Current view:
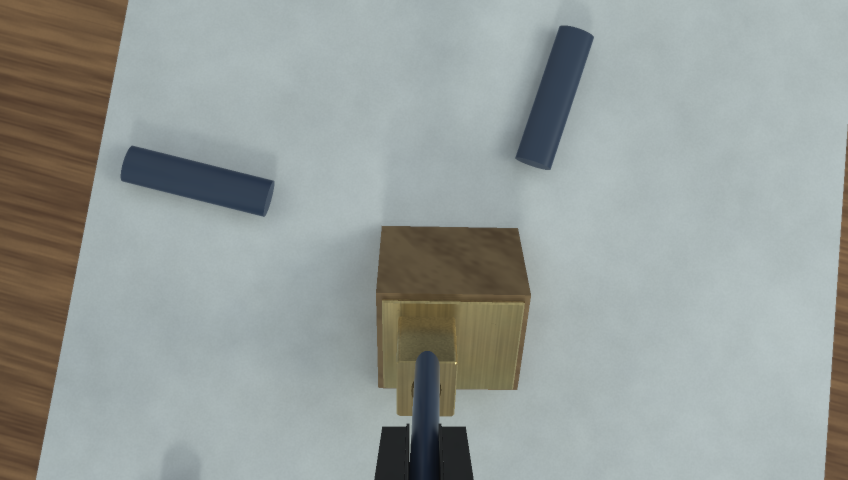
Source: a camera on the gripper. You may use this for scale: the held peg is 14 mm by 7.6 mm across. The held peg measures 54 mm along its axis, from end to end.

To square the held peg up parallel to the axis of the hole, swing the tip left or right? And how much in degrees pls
left, 1°

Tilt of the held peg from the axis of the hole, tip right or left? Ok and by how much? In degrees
right, 1°

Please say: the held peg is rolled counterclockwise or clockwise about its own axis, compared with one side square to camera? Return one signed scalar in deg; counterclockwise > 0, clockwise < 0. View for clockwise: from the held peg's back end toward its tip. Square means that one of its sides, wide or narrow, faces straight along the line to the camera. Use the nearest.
+1

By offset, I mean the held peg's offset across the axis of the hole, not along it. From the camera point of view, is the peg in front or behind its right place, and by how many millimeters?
In front, 13.3 mm

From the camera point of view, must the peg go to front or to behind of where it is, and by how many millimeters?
To behind, 13.3 mm

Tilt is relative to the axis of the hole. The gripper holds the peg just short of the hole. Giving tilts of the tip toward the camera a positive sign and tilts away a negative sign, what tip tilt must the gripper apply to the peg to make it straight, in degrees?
+4°

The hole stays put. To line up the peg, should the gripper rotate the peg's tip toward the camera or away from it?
Rotate the tip 4° toward the camera.
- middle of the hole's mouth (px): (426, 390)
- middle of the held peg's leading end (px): (427, 368)
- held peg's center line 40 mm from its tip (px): (424, 475)
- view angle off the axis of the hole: 48°
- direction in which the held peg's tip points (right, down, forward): [0.03, -0.52, 0.85]
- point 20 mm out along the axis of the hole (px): (426, 442)
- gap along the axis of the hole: 3.3 mm
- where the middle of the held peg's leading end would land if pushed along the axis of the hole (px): (427, 360)
